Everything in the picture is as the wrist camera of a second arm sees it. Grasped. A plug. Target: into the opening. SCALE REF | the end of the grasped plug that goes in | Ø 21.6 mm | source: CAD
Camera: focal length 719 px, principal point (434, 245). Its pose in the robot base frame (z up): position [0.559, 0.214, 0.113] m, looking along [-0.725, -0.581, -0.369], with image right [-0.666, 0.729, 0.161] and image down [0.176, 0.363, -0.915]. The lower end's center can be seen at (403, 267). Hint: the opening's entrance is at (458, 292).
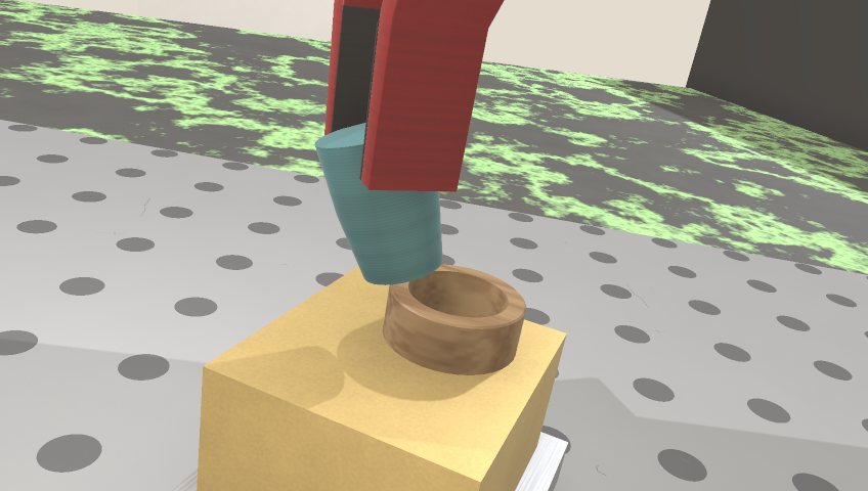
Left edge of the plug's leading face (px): (364, 273)
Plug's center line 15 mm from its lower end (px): (387, 200)
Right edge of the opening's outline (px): (508, 301)
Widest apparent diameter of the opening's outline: 102 px
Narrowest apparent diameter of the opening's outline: 43 px
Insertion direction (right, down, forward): [-0.16, 0.92, 0.37]
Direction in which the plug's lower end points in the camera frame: [0.20, 0.92, 0.35]
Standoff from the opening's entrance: 6 mm
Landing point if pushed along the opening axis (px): (399, 291)
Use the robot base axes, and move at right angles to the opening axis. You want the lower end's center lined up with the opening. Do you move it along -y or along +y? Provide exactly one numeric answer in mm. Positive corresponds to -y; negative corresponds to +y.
-7
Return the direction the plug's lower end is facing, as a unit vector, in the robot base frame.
[-0.22, 0.28, -0.94]
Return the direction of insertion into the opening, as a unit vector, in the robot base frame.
[0.00, 0.00, -1.00]
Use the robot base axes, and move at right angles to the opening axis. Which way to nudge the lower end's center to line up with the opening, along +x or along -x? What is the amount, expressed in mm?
-x, 11 mm
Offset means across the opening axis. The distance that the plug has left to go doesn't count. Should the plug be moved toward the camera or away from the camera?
away from the camera
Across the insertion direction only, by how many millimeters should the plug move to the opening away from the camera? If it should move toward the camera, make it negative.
+4 mm
